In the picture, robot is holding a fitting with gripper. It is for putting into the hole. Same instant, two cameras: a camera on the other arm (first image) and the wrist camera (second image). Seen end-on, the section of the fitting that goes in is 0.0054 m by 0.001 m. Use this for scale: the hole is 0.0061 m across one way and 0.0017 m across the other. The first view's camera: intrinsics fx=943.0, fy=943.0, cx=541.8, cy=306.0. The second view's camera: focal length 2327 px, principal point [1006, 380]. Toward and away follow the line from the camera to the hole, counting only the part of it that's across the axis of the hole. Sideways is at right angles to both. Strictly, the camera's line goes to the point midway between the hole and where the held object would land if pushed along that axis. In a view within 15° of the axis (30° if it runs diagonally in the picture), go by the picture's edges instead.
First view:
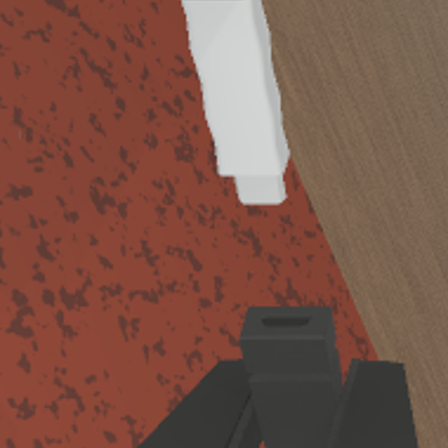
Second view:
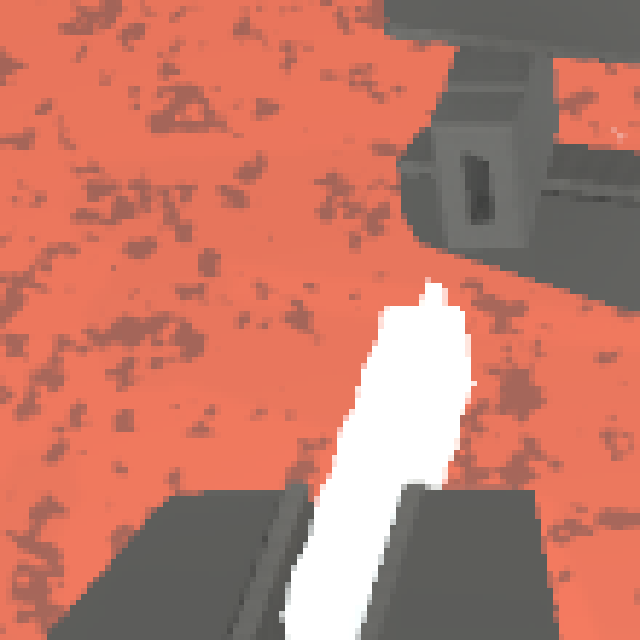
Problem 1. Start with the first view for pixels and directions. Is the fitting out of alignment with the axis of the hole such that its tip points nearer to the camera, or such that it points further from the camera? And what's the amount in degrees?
0°

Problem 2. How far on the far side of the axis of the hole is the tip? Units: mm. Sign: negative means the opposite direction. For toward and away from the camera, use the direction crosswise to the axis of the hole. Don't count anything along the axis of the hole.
0.0
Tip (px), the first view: [262, 201]
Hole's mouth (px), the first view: [285, 320]
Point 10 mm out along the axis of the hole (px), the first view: [273, 257]
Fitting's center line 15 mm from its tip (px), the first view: [238, 80]
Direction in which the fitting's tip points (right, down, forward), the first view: [-0.03, 0.76, 0.65]
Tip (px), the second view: [439, 312]
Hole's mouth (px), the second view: [477, 190]
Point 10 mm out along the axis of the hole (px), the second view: [457, 254]
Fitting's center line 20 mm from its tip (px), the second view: [389, 476]
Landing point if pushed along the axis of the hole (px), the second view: [477, 190]
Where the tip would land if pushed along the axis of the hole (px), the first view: [285, 320]
